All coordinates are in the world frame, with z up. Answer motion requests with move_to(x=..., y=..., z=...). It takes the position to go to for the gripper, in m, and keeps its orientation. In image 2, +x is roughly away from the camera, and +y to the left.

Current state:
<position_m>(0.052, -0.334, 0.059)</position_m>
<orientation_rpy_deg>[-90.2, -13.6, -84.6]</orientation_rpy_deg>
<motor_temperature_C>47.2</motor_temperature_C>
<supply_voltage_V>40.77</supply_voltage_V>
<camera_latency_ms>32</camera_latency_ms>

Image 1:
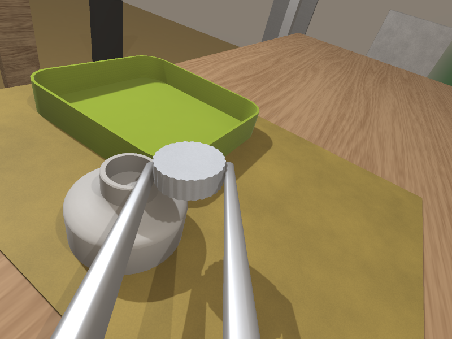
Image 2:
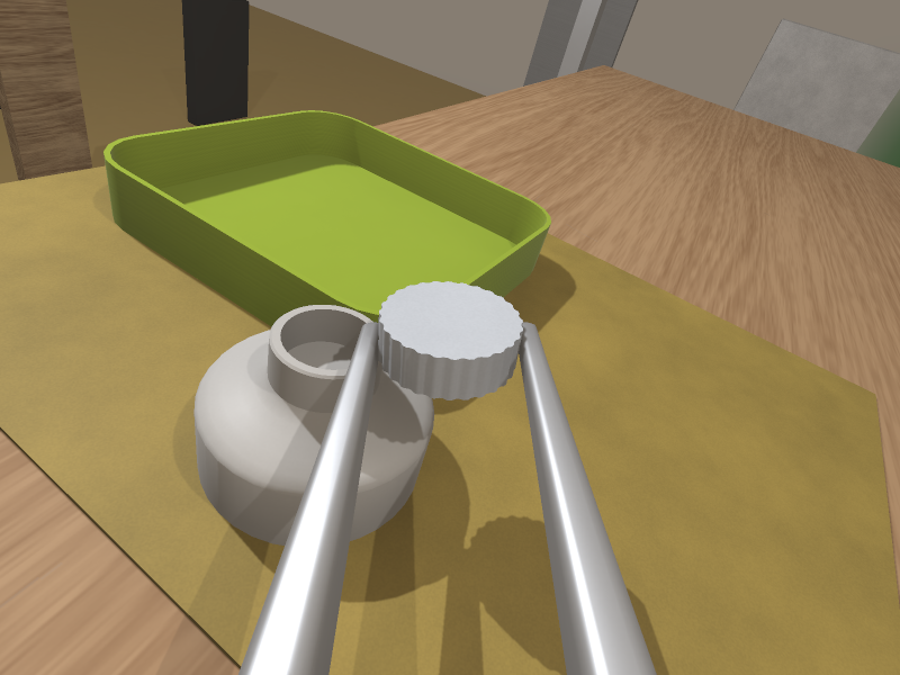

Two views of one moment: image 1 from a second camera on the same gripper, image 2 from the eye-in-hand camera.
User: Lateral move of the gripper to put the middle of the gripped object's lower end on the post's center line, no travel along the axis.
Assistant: move_to(x=0.054, y=-0.301, z=0.059)
